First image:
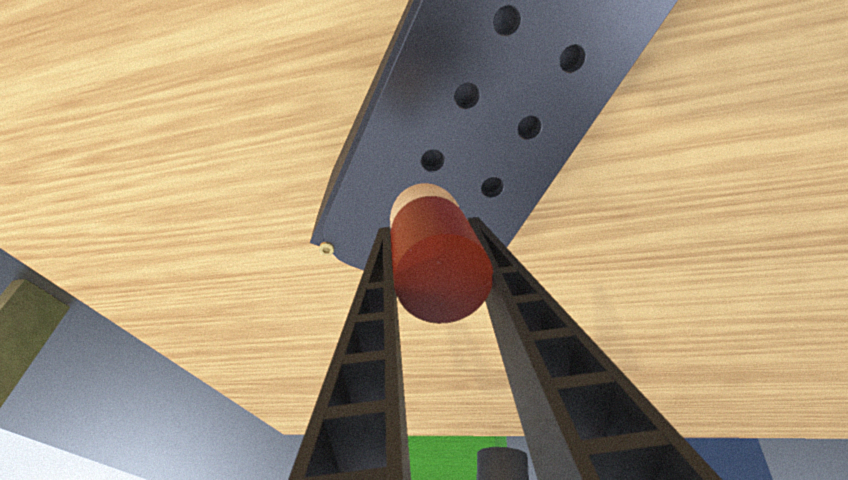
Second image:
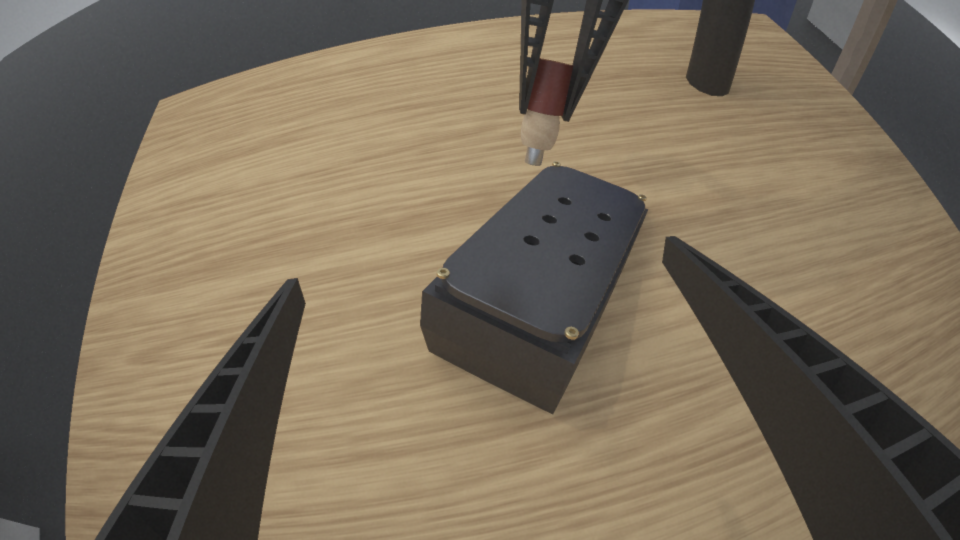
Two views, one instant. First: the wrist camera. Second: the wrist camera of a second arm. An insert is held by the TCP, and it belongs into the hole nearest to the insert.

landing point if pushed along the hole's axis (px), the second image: [517, 233]
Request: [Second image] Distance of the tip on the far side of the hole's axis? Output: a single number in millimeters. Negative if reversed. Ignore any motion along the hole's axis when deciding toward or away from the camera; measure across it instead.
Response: +4.0
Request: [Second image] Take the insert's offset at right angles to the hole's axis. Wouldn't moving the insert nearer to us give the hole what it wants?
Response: Yes
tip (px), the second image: [532, 163]
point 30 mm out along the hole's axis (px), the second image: [542, 196]
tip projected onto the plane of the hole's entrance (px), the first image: [413, 149]
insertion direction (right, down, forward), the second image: [-0.13, 0.76, 0.64]
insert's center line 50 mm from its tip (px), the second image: [551, 73]
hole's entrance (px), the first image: [432, 161]
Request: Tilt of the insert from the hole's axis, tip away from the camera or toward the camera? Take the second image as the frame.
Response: toward
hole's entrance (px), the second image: [531, 240]
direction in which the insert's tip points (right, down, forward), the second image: [-0.16, 0.86, 0.48]
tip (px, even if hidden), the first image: [420, 201]
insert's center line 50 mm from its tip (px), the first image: [439, 266]
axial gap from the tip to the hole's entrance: 47.0 mm
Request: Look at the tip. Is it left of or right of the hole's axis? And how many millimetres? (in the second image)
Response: left, 9.0 mm
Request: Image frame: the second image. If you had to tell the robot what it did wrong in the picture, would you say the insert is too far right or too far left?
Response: I'd say it's too far left.
